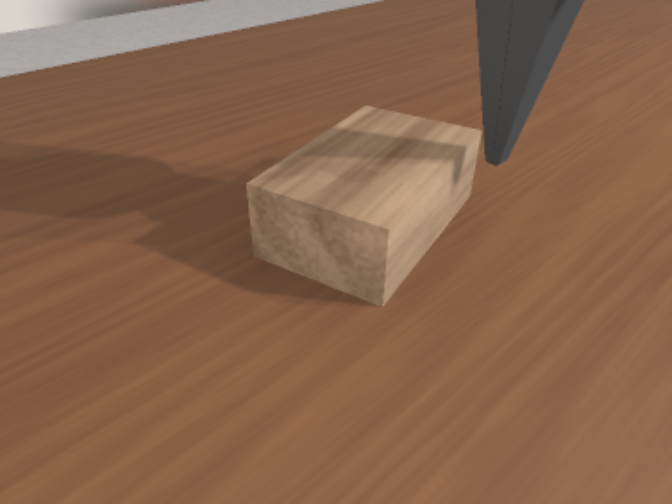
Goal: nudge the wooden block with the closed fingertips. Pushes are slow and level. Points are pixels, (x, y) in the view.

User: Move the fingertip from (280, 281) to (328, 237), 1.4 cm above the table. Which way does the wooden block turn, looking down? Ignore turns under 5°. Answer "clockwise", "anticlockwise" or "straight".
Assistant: straight
